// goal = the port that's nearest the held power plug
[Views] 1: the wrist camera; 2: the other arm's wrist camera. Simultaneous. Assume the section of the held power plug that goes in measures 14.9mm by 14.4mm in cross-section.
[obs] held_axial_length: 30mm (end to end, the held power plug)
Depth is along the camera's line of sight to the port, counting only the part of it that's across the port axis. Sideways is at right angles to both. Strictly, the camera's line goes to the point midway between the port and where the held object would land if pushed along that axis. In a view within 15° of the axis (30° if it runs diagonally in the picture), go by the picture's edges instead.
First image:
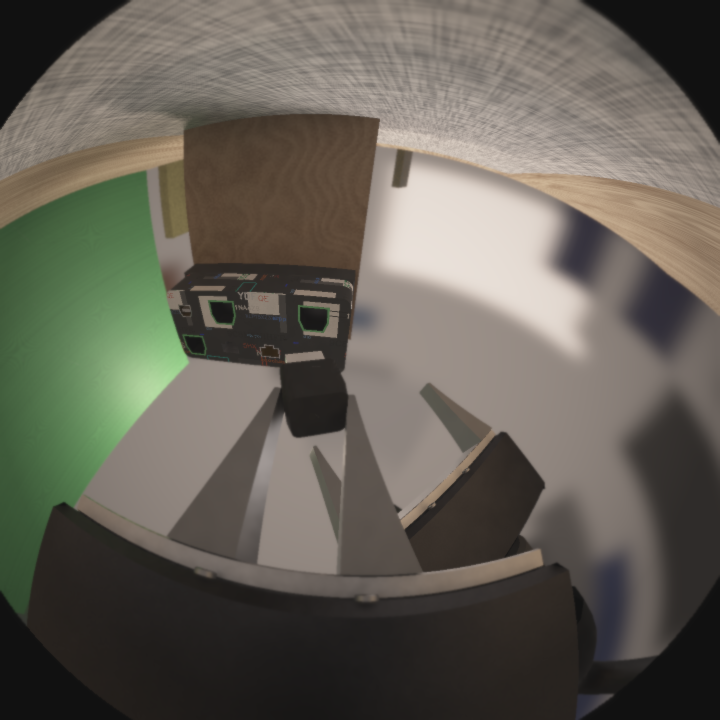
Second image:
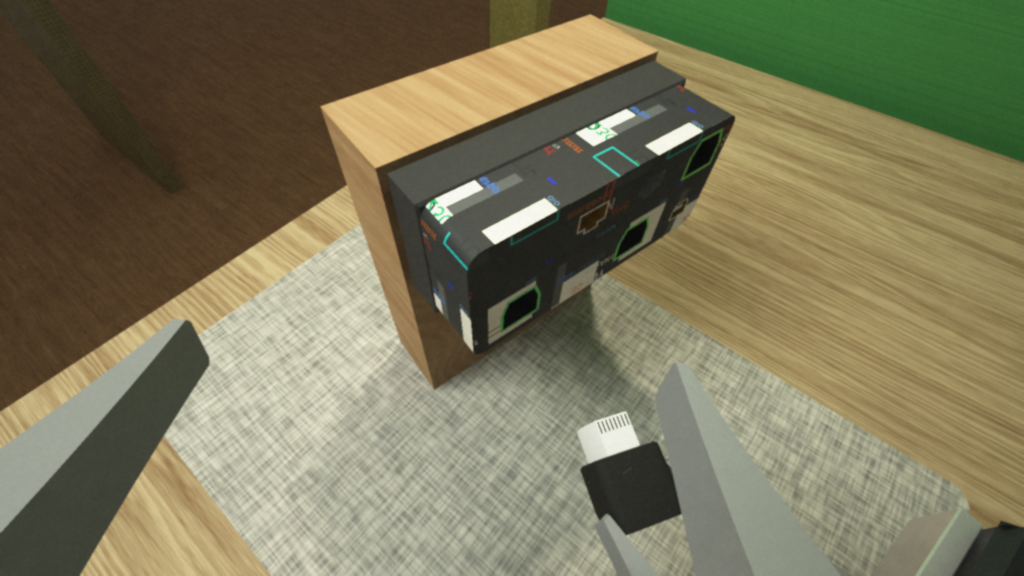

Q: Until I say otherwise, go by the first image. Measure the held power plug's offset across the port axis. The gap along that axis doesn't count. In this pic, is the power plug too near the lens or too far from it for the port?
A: Too near
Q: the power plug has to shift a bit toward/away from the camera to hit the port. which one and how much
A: away, 7 mm
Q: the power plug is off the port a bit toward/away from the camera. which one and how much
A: toward, 7 mm
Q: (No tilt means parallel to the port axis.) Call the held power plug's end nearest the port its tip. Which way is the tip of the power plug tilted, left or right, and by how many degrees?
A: Left, 16 degrees
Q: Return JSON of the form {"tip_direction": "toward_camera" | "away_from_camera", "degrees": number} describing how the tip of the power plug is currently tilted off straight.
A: {"tip_direction": "away_from_camera", "degrees": 15}
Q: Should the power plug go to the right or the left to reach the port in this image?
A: The left
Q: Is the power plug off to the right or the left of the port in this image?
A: The right
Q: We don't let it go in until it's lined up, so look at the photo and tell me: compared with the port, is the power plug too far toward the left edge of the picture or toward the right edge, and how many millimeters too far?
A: Toward the right edge, 1 mm
